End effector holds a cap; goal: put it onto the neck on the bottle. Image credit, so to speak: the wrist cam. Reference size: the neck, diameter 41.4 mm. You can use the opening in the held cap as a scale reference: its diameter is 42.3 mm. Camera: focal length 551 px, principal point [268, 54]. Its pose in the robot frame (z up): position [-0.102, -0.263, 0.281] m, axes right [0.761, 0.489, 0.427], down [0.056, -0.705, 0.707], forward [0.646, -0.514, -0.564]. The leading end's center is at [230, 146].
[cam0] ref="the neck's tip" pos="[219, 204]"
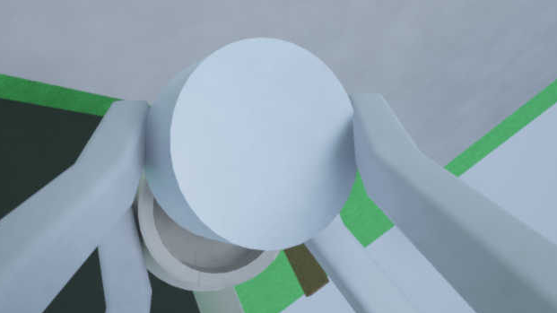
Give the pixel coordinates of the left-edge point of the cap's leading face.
[141, 143]
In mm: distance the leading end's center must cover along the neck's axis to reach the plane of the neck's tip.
Can't tell exactly from nearly end-on: roughly 3 to 19 mm. A look from the side would help.
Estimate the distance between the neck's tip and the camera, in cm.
15.0 cm
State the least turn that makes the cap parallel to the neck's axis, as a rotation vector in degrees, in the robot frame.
[-1, -8, 11]
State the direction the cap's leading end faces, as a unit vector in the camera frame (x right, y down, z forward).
[-0.44, 0.21, 0.87]
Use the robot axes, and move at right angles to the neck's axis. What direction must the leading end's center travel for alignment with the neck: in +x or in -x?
-x
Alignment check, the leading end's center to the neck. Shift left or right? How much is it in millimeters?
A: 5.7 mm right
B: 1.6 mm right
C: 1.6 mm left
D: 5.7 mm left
C
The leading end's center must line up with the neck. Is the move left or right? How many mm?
Left, 1.6 mm
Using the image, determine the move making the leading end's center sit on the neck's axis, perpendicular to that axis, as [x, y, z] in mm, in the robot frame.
[-2.8, -8.9, 11.4]
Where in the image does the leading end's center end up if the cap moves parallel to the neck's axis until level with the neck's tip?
[226, 148]
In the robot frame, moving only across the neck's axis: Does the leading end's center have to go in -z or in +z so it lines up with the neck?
+z
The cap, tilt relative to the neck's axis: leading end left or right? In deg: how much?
Left, 13.5 degrees
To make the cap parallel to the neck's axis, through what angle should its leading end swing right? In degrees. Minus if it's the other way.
13.5
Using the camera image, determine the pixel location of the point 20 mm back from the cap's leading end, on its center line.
[263, 141]
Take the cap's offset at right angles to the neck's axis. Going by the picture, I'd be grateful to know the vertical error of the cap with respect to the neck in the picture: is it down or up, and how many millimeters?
Up, 14.7 mm
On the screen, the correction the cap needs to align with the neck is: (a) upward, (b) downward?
(b) downward
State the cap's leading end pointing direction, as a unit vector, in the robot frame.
[0.24, -0.81, -0.53]
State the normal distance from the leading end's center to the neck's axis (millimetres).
14.8 mm
